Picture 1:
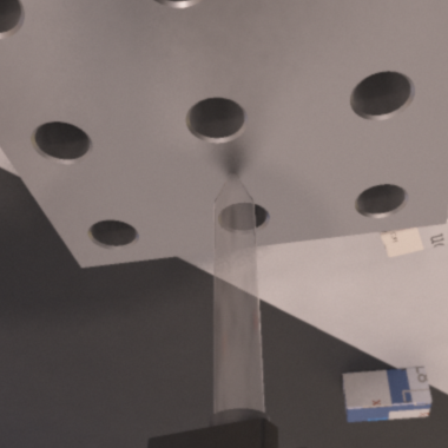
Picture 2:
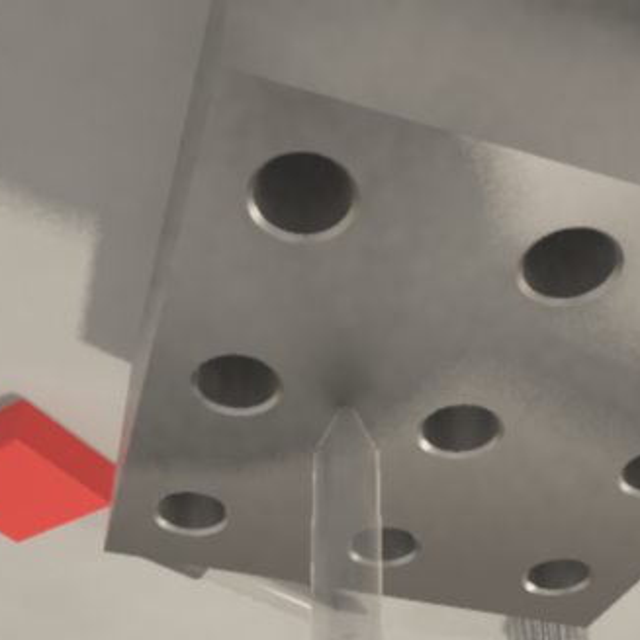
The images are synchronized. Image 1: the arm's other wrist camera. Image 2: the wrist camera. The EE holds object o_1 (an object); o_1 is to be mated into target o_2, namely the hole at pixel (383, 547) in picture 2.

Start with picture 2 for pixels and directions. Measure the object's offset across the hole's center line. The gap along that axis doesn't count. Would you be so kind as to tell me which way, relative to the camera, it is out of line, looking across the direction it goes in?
Toward the camera
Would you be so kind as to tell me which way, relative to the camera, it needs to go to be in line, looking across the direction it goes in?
Away from the camera
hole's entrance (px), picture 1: (382, 96)
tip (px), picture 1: (233, 176)
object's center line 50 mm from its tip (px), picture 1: (238, 387)
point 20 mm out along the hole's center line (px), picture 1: (399, 173)
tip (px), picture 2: (346, 410)
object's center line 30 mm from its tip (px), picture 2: (346, 597)
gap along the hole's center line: 0 mm
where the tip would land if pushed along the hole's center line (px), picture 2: (346, 410)
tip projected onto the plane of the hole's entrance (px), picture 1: (233, 176)
